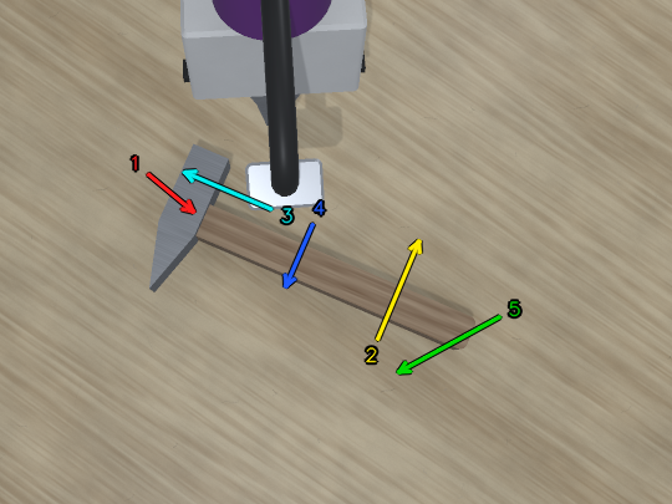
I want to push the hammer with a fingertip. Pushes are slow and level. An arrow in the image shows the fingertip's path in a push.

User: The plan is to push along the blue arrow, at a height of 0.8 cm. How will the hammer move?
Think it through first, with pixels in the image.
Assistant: The push goes from (312, 224) to (285, 286).
In the image, it goes mostly down.
The center of mass is at (204, 217).
The push's line passes right of the center of mass.
Pushing down, right of the center of mass, turns it clockwise.
Answer: It slides, and turns clockwise by about 25° (seen from above).
